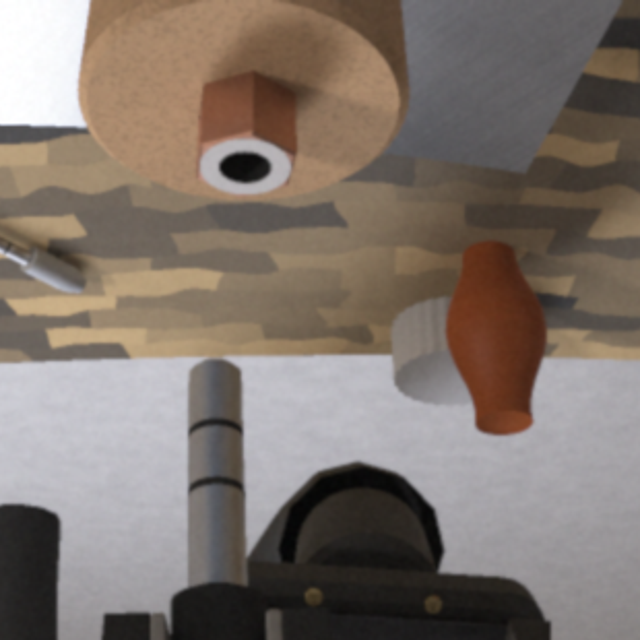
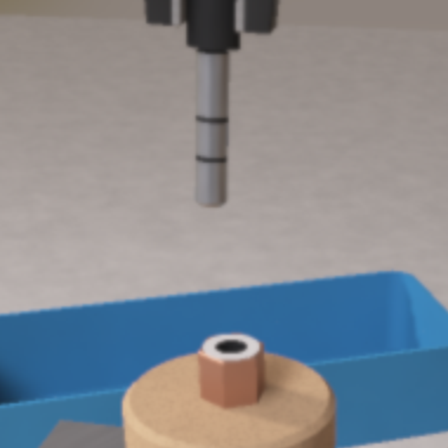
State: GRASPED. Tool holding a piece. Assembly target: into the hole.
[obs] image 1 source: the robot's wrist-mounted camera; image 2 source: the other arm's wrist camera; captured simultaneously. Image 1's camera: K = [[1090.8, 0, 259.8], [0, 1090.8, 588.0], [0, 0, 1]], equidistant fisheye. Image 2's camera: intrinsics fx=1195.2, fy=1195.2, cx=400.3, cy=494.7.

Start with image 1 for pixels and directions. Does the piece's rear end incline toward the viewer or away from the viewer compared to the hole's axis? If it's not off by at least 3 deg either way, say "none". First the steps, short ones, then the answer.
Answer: If it were straight, the piece would be seen about 62° from end-on
It's seen about 55° from end-on
Its rear end leans 62 - 55 = 7° toward the viewer, so its tip points away from the viewer
Answer: Toward
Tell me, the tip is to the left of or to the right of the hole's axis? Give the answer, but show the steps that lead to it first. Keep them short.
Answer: Tip at (215, 368), hole at (245, 167)
Gap along the axis ≈ 31.1 mm
Pushed straight in, it lands at (222, 164)
Its miss has a component of 23.1 px to the left
Scale that way ≈ 7.56 px/mm
Offset = 23.1 / 7.56 = 3.1 mm
Answer: Left
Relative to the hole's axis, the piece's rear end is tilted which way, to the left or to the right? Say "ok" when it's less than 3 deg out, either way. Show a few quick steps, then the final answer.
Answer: Tip at (215, 368)
30 mm back along its center line: (218, 601)
If it were straight, that would be at (208, 612)
The difference has a component of 10.1 px to the right
At about 9.25 px/mm, that's 10.1 / 9.25 = 1.1 mm
Its rear end leans asin(1.1 / 30) = 2° that way, so its tip points to the left
Answer: ok
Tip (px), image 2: (211, 205)
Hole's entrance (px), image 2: (231, 346)
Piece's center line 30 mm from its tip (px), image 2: (213, 46)
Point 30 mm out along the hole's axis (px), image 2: (226, 212)
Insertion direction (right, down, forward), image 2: [-0.04, 0.83, 0.55]
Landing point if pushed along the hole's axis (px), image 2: (217, 345)
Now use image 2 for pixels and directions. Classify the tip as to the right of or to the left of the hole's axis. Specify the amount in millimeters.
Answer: Left, 2.9 mm
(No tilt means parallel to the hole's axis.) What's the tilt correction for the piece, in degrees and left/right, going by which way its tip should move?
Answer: 3° right
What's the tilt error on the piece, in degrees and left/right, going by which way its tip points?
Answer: 3° left
